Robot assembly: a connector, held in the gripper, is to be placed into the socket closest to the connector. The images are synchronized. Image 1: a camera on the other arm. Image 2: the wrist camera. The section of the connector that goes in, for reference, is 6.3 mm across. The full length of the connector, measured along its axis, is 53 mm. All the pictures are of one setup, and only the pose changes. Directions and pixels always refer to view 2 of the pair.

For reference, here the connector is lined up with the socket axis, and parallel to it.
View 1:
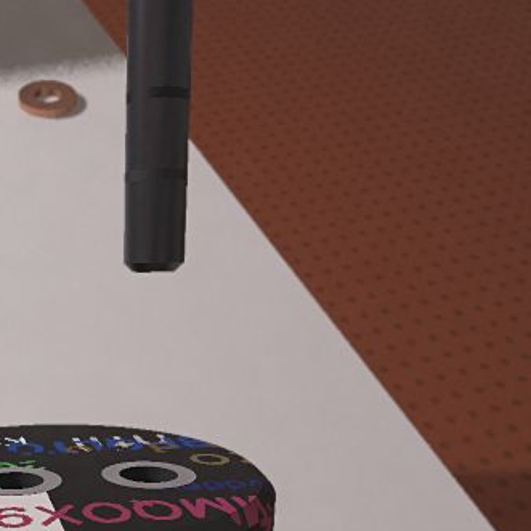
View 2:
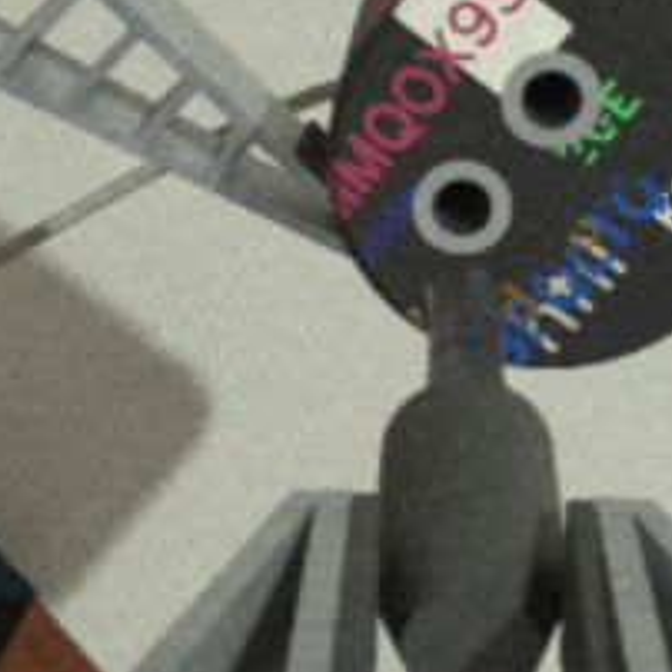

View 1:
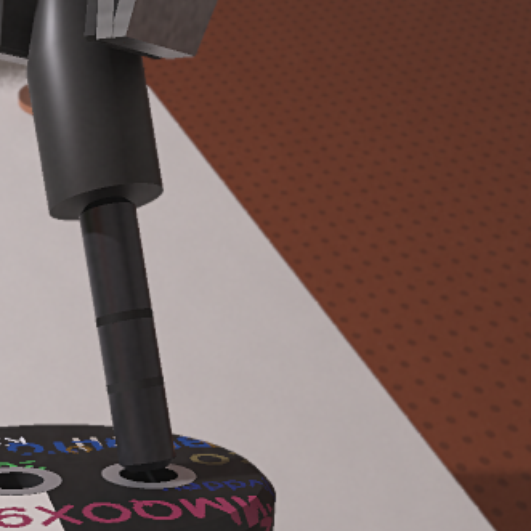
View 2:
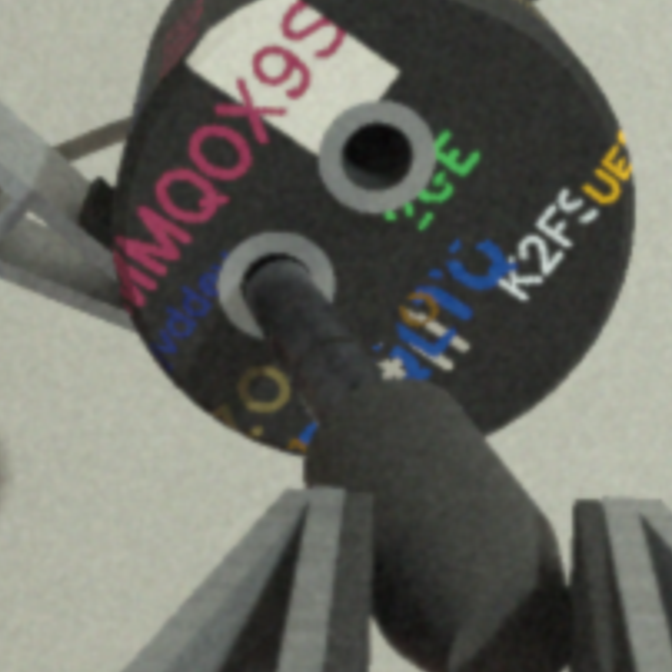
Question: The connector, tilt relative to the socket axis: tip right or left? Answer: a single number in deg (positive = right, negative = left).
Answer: -14
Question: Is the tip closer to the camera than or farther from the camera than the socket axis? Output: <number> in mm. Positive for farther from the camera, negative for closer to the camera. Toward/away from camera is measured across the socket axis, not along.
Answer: 0
